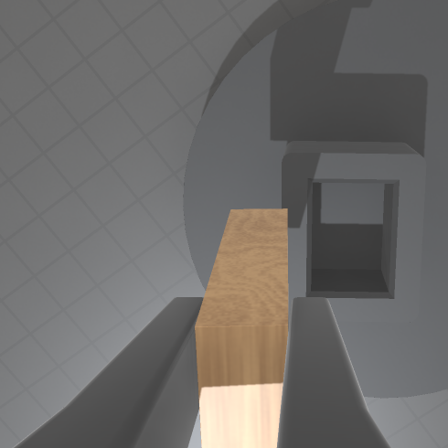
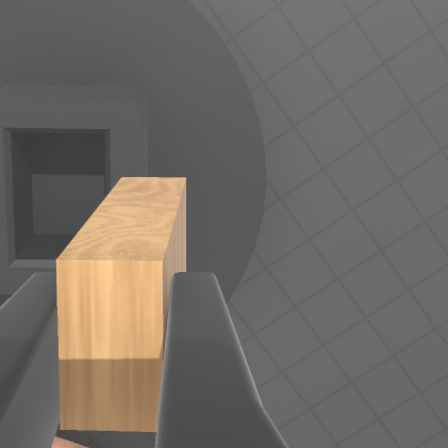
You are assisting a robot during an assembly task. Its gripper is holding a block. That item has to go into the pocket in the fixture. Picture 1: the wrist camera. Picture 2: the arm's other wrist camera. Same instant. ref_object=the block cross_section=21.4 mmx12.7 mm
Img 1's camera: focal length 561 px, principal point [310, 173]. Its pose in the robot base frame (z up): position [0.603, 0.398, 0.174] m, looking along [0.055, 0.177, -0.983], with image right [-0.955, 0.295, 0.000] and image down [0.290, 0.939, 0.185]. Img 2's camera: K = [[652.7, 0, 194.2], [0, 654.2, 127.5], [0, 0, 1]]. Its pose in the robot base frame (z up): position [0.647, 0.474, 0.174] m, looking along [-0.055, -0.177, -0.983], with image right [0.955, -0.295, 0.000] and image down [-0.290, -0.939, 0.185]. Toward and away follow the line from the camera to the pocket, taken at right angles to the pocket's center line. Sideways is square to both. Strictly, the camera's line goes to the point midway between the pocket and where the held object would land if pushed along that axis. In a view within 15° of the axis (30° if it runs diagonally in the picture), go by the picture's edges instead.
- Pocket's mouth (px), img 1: [351, 239]
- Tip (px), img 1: [260, 253]
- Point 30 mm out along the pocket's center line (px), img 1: [362, 283]
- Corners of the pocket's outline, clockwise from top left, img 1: [312, 183], [394, 184], [389, 294], [310, 293]
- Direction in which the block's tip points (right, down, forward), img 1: [-0.04, -0.25, 0.97]
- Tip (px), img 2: [154, 230]
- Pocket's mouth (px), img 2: [58, 199]
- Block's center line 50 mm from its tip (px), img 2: [112, 342]
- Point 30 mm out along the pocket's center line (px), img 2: [23, 249]
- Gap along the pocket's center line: 15.5 mm
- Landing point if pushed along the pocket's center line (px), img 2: [158, 206]
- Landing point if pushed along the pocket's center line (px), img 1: [265, 233]

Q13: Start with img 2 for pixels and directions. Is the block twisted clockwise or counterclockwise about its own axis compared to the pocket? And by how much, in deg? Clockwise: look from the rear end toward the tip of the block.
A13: Counterclockwise, 1°

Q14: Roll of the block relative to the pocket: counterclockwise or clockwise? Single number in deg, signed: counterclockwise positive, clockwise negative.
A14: 1

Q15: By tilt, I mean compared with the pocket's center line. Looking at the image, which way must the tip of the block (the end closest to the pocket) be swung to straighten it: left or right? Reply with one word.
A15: left

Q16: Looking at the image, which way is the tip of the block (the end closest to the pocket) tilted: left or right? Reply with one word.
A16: right

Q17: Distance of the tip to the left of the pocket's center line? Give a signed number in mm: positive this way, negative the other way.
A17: -20.9

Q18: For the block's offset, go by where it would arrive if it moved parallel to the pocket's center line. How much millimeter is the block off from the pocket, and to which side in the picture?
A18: 20.9 mm to the right
